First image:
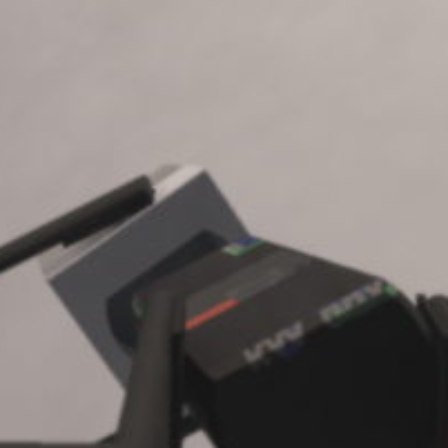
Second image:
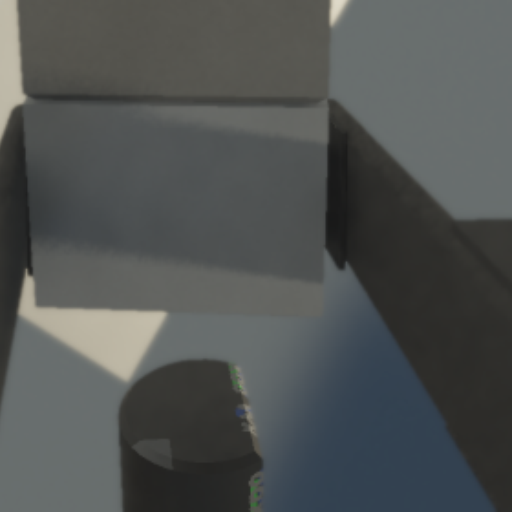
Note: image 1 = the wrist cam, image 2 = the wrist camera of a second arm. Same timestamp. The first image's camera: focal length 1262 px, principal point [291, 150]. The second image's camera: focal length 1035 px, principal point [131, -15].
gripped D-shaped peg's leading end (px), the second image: [202, 406]
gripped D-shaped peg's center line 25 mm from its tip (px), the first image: [235, 322]
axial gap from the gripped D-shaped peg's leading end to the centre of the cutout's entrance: 29.3 mm
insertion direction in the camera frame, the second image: [-0.03, -0.96, -0.28]
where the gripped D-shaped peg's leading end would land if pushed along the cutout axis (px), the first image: [184, 284]

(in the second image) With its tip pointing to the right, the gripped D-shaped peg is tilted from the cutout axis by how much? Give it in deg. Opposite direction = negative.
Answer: 0

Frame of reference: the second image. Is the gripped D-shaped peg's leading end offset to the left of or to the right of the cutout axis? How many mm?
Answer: 2.4 mm right

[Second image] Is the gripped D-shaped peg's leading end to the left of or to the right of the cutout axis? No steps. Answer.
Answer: right
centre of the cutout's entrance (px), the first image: [181, 301]
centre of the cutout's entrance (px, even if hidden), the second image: [184, 240]
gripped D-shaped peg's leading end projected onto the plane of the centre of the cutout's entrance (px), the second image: [201, 233]
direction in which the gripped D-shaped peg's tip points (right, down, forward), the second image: [-0.03, -0.96, -0.27]
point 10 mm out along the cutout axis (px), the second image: [185, 302]
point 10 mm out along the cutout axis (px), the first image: [189, 307]
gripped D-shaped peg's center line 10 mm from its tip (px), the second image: [203, 462]
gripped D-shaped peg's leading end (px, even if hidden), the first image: [209, 302]

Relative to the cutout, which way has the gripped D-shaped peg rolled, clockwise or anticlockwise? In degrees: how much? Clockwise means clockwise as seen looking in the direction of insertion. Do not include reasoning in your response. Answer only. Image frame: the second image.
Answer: 9° clockwise

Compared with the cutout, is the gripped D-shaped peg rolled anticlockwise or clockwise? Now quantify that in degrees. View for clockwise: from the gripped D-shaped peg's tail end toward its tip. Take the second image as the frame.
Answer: 9° clockwise

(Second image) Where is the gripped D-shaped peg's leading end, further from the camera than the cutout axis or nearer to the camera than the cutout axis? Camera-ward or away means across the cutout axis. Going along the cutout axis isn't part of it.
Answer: further

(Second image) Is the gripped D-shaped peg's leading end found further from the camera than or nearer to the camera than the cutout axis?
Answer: further
